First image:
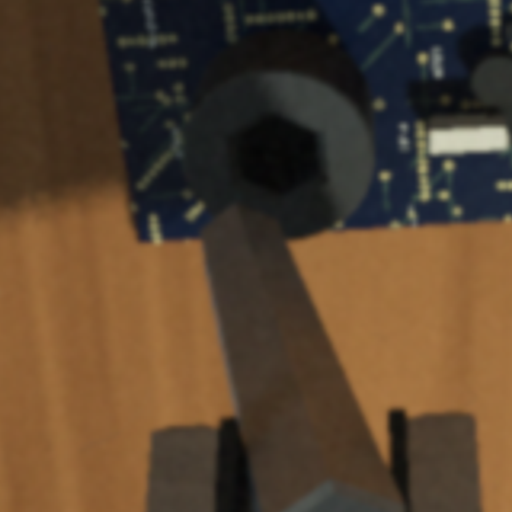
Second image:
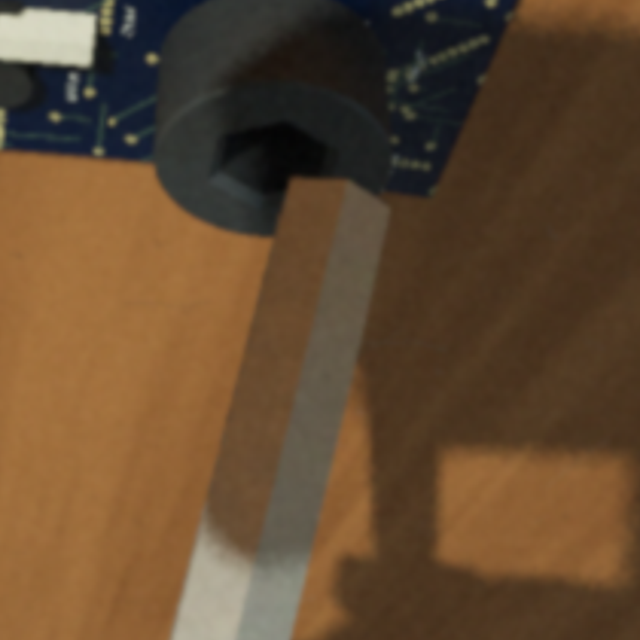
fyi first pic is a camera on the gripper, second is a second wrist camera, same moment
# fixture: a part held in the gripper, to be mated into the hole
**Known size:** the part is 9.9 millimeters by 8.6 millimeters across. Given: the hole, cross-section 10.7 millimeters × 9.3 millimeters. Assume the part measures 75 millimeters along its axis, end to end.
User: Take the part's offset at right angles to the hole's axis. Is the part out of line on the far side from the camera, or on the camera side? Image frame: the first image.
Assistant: On the far side from the camera, 7.0 mm.
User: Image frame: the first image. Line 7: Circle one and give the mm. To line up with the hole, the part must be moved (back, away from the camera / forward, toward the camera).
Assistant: Forward, toward the camera, 7.0 mm
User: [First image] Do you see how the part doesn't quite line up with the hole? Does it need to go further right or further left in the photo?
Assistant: It needs to go further right.
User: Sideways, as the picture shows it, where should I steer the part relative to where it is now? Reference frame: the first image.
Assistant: Further right
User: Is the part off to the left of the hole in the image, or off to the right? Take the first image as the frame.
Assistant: It's off to the left.
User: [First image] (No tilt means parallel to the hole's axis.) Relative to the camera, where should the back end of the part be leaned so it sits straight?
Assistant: Away from the camera
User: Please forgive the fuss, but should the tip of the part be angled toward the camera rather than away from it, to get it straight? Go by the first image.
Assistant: Yes
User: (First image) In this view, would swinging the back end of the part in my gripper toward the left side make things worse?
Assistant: No
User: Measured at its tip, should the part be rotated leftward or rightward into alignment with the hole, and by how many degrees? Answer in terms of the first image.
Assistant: Rightward, 7°
